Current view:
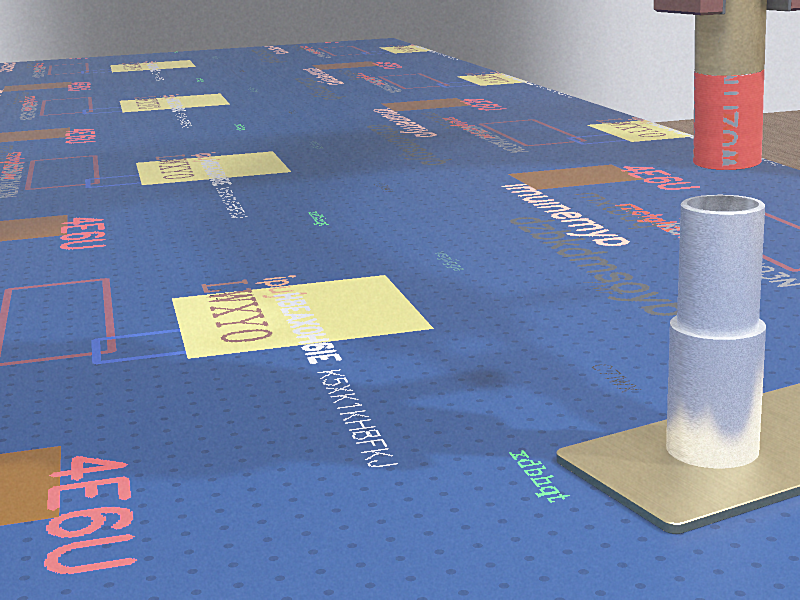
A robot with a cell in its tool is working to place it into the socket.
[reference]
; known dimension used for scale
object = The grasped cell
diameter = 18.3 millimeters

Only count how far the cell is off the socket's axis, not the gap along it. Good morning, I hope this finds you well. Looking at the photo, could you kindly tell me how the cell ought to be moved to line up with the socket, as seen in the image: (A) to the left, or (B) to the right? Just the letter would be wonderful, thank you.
A
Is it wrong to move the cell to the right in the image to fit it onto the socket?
Yes
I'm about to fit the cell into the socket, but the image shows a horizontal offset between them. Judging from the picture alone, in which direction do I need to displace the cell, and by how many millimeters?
Left, 0.7 mm.
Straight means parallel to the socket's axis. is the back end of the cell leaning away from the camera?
no
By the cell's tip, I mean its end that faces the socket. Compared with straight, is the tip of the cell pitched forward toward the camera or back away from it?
The tip is pitched back away from the camera.
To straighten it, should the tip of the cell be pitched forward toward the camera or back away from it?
The tip should be pitched forward toward the camera.
